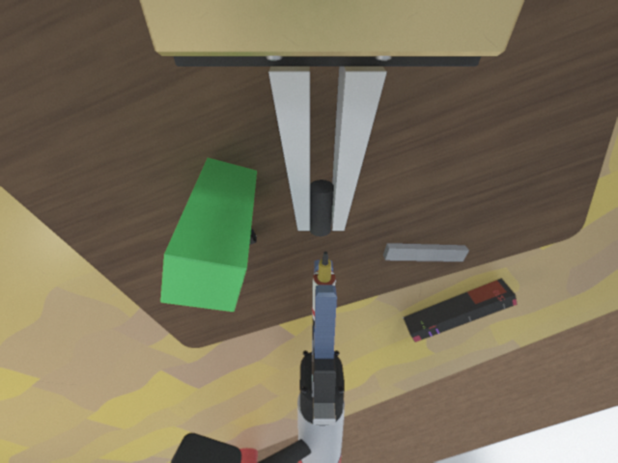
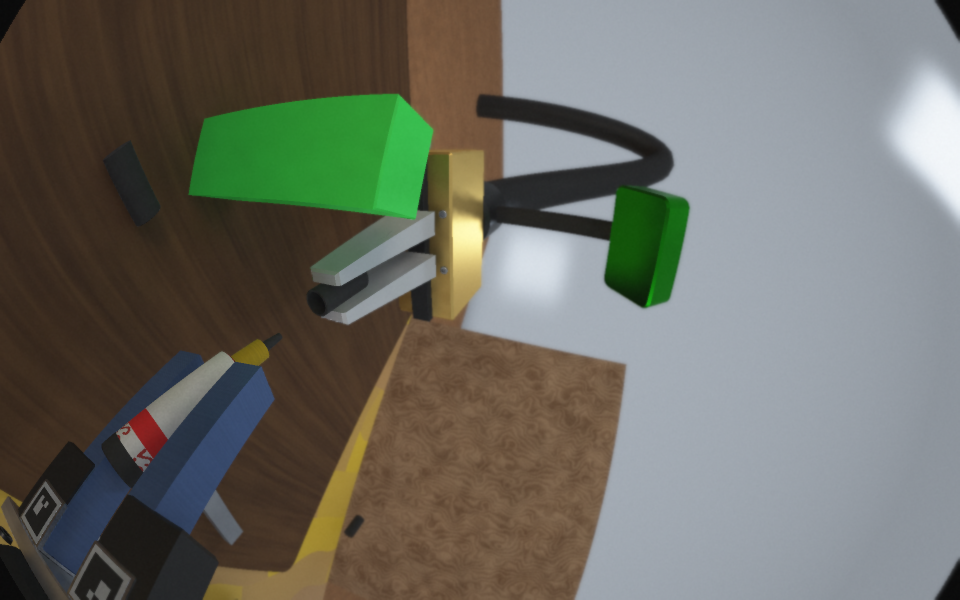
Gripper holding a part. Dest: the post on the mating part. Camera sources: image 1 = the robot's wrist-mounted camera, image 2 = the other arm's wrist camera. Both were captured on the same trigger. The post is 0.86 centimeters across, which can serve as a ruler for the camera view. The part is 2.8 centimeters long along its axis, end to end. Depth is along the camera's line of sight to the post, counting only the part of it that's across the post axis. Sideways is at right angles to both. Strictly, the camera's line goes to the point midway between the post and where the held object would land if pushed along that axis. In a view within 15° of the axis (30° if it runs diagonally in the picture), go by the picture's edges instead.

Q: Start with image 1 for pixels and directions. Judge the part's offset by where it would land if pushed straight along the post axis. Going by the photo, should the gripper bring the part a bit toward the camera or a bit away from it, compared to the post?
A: A bit away from the camera, 1.8 mm.
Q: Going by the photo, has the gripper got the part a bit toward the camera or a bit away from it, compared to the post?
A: A bit toward the camera, 1.8 mm.
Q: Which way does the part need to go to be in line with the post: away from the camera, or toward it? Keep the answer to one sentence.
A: It needs to go away from the camera.
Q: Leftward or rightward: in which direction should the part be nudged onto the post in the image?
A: Rightward
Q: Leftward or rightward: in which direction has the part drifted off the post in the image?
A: Leftward
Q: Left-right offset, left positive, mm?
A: 3.8 mm
